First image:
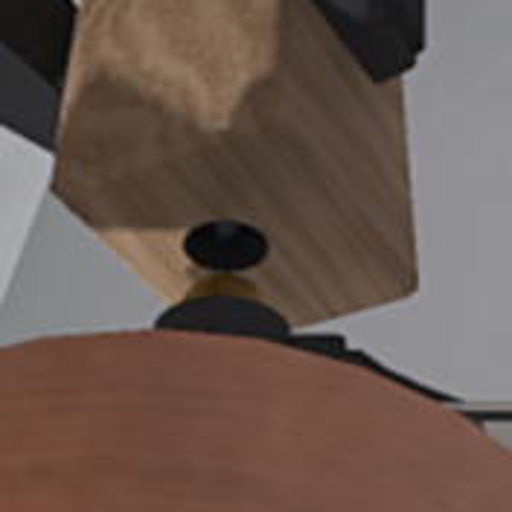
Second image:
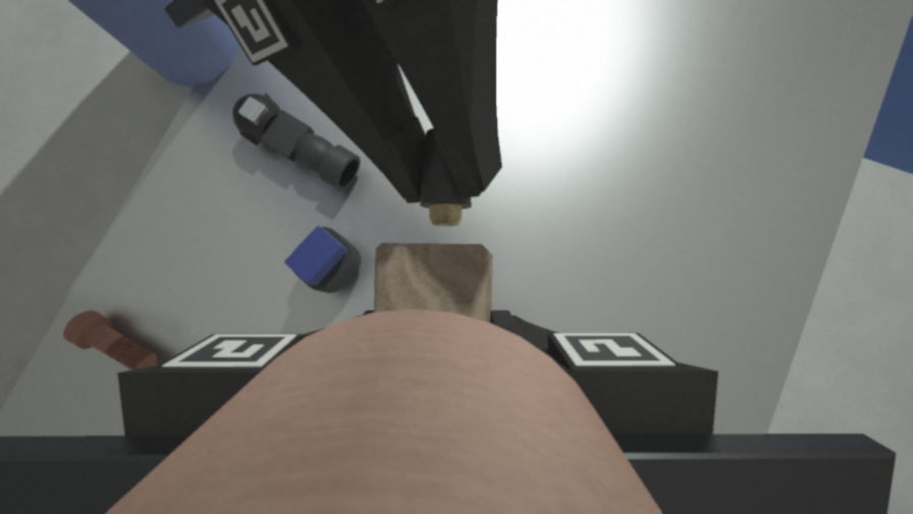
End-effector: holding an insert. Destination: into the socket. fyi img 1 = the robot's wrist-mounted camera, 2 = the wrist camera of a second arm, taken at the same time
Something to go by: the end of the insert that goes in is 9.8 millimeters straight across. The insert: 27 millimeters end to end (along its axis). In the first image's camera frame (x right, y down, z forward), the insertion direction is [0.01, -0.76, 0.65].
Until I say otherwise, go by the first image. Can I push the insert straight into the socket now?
Yes. It's lined up and straight, so guide it straight in.
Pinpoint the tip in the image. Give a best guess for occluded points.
(223, 293)
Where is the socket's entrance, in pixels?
(226, 247)
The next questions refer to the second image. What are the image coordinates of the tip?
(445, 224)
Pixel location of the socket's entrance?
(445, 246)
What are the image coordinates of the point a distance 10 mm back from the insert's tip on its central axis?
(446, 191)
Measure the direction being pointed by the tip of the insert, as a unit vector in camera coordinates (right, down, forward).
[-0.02, 1.00, -0.03]
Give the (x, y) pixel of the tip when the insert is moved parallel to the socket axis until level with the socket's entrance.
(445, 246)
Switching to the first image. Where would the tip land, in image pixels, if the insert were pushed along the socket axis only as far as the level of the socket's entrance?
(226, 247)
